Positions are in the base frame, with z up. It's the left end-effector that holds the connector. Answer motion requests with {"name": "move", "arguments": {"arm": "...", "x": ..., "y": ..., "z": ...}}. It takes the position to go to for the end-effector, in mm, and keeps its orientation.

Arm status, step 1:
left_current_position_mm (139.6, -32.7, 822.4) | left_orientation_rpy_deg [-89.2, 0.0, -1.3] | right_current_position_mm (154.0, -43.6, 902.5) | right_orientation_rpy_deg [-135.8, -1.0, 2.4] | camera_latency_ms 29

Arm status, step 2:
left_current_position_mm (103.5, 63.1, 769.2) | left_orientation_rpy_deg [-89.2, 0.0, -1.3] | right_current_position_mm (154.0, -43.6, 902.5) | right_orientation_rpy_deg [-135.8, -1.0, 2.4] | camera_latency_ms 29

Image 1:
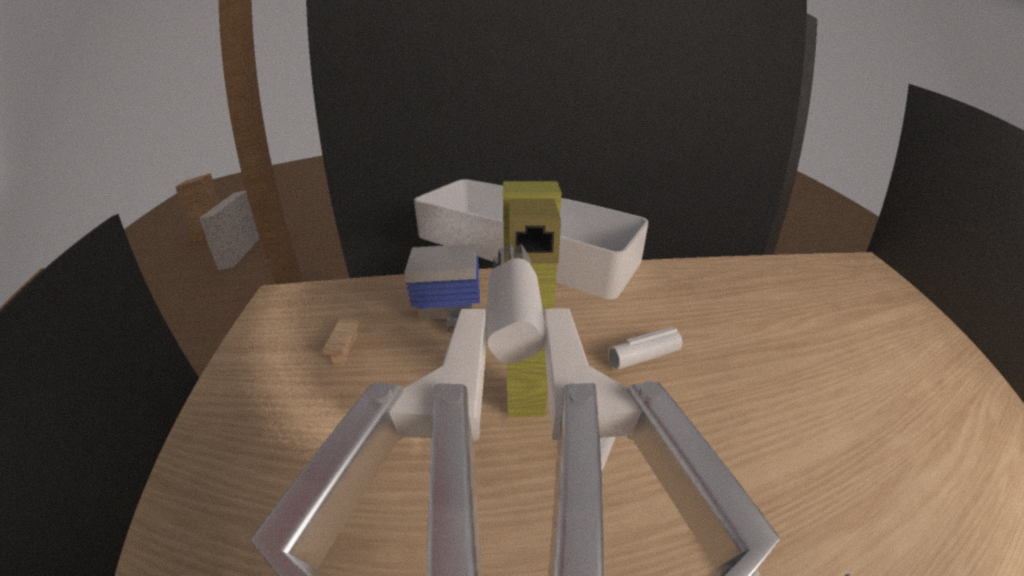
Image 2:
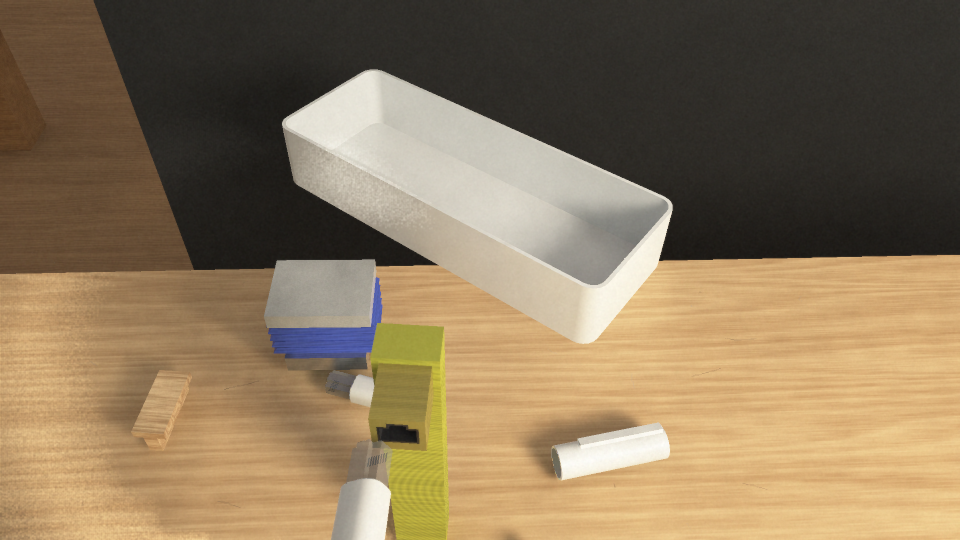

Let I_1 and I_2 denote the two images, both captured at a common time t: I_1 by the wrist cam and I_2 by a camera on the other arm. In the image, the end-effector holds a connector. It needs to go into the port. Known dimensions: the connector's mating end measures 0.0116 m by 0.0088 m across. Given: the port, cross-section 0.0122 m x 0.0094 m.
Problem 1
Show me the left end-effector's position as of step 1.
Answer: (139.6, -32.7, 822.4)
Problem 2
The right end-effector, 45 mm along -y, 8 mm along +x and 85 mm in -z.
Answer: {"name": "move", "arguments": {"arm": "right", "x": 162.0, "y": -88.6, "z": 817.5}}
